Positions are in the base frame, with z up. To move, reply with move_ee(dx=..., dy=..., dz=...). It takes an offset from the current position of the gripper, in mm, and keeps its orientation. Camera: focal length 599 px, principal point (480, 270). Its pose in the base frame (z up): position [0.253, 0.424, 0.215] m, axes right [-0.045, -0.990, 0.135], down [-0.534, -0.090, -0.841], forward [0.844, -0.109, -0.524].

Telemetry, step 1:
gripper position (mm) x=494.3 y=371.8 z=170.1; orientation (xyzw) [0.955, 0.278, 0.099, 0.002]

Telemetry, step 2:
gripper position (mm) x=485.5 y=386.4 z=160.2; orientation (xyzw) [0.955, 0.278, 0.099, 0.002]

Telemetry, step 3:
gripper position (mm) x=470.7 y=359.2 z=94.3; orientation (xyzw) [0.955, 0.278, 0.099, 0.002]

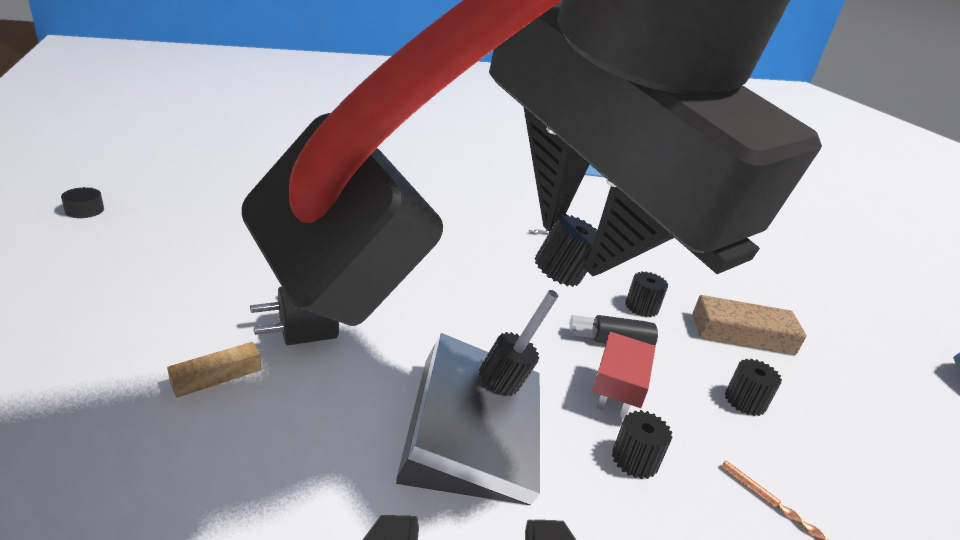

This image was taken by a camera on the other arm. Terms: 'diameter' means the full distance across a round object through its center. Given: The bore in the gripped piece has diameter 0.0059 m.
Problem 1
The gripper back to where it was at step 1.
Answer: move_ee(dx=23.6, dy=12.6, dz=75.8)

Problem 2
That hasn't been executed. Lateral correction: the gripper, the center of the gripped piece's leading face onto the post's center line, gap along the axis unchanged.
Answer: move_ee(dx=1.7, dy=-5.2, dz=-1.5)
